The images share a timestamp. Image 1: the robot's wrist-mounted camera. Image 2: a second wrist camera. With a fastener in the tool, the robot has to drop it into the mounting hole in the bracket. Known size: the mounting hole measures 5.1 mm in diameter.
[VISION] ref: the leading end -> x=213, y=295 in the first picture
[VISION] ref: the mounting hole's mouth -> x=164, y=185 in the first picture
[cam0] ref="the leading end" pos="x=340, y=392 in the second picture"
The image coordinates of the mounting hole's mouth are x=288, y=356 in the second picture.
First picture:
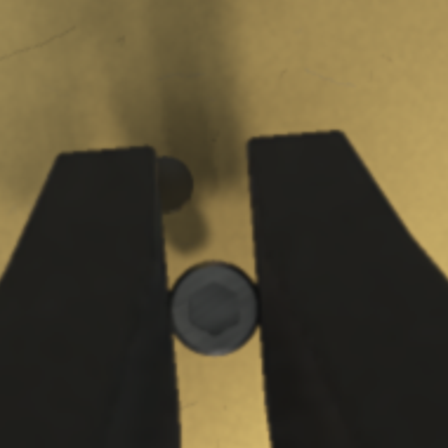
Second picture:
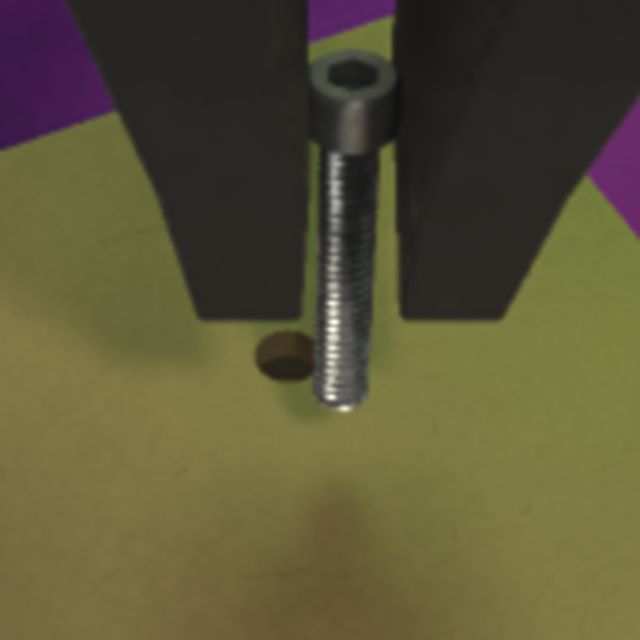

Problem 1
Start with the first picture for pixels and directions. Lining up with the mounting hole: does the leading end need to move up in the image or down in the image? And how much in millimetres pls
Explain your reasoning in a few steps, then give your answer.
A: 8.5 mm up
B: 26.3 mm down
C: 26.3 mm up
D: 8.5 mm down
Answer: Leading end at x=213, y=295, mounting hole at x=164, y=185
Gap along the axis ≈ 6.7 mm
Pushed straight in, it lands at x=212, y=282
Its miss has a component of 97.8 px down in the image
Scale that way ≈ 11.53 px/mm
Offset = 97.8 / 11.53 = 8.5 mm
=> A
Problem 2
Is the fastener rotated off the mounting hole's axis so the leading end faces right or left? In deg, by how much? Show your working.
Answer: Leading end at x=213, y=295
20 mm back along its center line: x=214, y=304
If it were straight, that would be at x=217, y=343
The difference has a component of 3.1 px left
At about 14.48 px/mm, that's 3.1 / 14.48 = 0.2 mm
Its back end leans asin(0.2 / 20) = 1° that way, so its leading end points right
=> Right, 1°
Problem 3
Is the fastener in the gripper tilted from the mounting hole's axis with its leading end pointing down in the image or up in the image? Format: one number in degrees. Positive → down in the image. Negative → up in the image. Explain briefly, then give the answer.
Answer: Leading end at x=213, y=295
20 mm back along its center line: x=214, y=304
If it were straight, that would be at x=217, y=343
The difference has a component of 38.9 px up in the image
At about 14.32 px/mm, that's 38.9 / 14.32 = 2.7 mm
Its back end leans asin(2.7 / 20) = 8° that way, so its leading end points down in the image
=> 8
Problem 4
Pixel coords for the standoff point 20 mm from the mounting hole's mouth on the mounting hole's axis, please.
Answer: x=159, y=211
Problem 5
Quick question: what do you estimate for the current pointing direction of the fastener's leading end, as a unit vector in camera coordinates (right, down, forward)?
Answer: [-0.05, 0.07, 1.00]
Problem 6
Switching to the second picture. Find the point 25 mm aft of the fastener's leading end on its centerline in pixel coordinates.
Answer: x=351, y=105
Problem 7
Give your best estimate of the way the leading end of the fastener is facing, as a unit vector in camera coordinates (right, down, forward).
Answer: [0.00, 0.73, 0.68]
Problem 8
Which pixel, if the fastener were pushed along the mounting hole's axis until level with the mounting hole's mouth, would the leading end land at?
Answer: x=337, y=450
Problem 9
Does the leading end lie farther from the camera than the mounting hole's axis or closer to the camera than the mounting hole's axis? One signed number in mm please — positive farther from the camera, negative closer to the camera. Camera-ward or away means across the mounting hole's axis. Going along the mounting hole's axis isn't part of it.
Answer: -8.6
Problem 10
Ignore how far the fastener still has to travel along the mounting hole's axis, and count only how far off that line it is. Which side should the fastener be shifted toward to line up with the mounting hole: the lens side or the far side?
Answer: the far side
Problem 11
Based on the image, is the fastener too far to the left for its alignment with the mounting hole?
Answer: No
